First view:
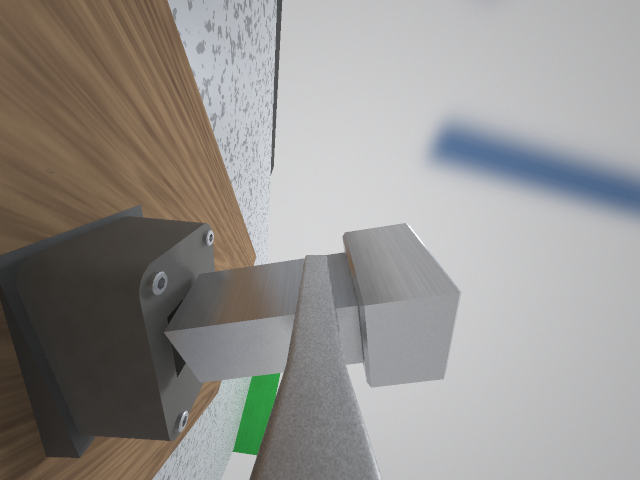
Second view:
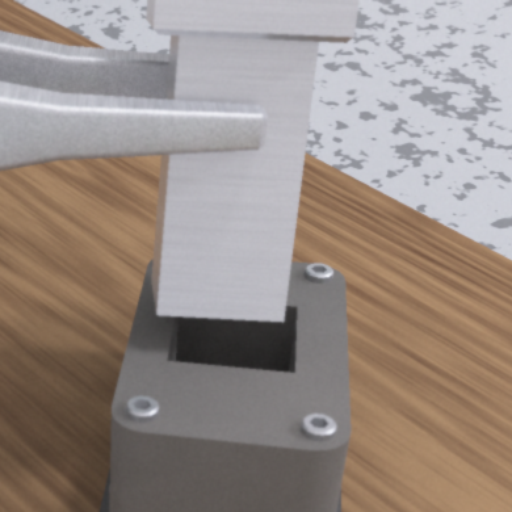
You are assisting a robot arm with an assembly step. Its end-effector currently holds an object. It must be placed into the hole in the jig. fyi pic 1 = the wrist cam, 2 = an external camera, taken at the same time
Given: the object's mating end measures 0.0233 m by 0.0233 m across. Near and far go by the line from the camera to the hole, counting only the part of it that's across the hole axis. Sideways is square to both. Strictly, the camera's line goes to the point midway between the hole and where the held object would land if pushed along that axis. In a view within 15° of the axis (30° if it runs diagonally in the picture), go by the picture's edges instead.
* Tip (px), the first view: [199, 325]
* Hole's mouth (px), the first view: [191, 321]
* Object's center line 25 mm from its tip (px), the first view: [276, 314]
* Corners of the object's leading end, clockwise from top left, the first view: [199, 274], [223, 321], [200, 382], [163, 332]
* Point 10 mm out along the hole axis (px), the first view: [221, 324]
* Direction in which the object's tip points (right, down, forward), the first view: [-0.99, 0.15, 0.06]
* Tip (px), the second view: [214, 300]
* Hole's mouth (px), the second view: [234, 332]
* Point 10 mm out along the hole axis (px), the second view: [238, 287]
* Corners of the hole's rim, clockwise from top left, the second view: [179, 296], [297, 306], [295, 373], [166, 360]
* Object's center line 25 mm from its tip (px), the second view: [227, 170]
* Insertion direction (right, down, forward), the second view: [0.02, 0.81, 0.59]
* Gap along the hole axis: 5.0 mm
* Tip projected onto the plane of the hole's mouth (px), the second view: [212, 322]
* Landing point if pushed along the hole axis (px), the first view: [183, 324]
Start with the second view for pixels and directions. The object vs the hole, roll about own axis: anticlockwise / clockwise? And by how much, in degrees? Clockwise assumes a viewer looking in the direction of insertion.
8° anticlockwise
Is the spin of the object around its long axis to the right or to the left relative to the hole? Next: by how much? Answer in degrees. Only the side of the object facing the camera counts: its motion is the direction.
8° right
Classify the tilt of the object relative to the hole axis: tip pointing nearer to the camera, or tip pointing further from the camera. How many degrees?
15° nearer
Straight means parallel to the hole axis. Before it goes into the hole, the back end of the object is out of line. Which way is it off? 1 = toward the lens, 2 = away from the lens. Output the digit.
2
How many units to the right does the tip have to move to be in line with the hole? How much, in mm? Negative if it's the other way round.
4.4
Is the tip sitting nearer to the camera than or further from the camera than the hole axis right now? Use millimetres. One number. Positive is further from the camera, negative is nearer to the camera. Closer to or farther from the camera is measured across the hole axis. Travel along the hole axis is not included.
3.1
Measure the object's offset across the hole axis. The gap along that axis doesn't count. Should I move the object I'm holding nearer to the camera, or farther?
I should move it nearer.
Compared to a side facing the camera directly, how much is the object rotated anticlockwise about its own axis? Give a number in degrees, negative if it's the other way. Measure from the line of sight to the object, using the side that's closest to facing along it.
7
